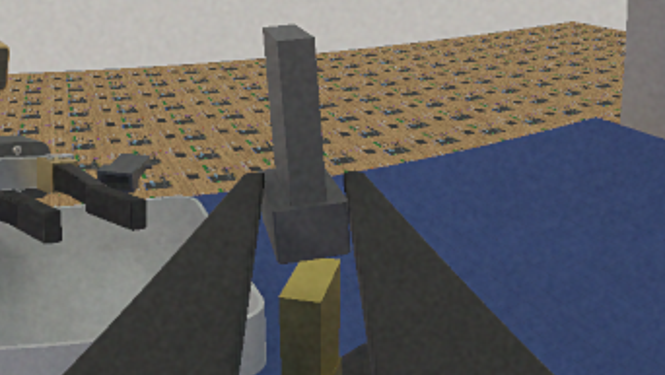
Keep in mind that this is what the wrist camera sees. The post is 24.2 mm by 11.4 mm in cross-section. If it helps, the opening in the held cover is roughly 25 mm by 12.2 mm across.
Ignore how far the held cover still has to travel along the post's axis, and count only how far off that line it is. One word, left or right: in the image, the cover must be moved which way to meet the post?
right
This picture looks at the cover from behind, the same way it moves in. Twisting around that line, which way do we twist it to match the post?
Clockwise.
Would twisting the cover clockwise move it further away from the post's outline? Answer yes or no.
No
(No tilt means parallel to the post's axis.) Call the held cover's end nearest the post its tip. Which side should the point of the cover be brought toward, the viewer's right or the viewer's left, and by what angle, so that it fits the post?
The viewer's left, 4°
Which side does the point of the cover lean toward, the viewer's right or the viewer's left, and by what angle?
The viewer's right, 4°
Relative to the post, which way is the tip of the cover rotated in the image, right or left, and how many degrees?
Right, 4 degrees
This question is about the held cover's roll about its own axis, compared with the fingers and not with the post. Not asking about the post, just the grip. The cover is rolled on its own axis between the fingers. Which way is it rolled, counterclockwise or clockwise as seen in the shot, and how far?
Counterclockwise, 11°
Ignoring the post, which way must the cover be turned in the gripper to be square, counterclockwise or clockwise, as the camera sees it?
It must be turned clockwise in the gripper.
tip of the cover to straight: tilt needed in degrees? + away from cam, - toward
+2°
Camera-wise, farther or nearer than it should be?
Nearer
